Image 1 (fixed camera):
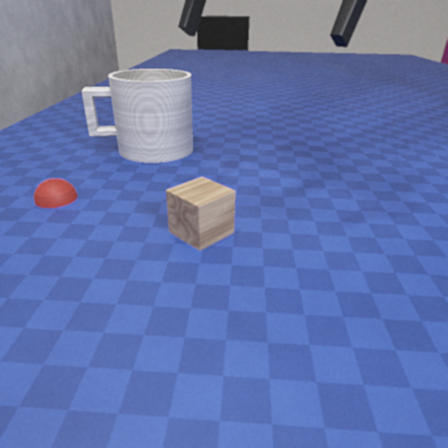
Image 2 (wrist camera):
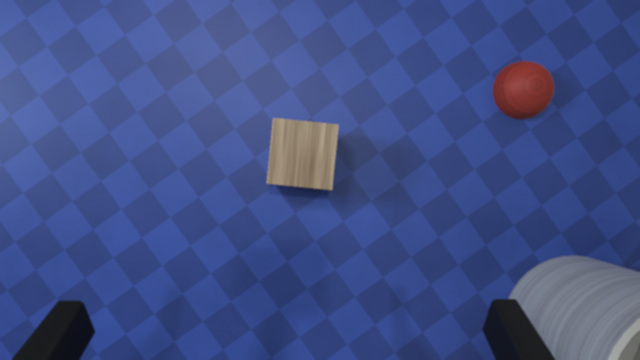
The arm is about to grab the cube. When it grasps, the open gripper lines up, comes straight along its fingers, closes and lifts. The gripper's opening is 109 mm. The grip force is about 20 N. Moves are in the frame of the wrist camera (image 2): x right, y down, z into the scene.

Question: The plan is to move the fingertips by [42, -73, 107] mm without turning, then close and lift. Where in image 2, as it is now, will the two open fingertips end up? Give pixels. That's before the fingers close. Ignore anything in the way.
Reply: [281, 115] and [481, 116]

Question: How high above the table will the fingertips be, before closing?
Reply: 17 mm

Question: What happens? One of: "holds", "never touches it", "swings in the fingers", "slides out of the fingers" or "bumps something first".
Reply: bumps something first

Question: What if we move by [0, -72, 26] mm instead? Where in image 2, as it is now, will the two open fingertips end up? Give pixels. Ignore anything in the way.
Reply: [134, 77] and [454, 79]

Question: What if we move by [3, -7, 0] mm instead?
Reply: [101, 292] and [498, 290]

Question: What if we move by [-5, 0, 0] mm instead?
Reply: [72, 317] and [469, 316]

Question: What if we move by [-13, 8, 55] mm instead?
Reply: [135, 290] and [399, 290]

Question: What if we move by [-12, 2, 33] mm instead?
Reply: [110, 290] and [416, 289]

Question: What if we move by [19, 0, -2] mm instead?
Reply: [158, 319] and [559, 318]

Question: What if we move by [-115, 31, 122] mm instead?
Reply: [13, 298] and [202, 297]
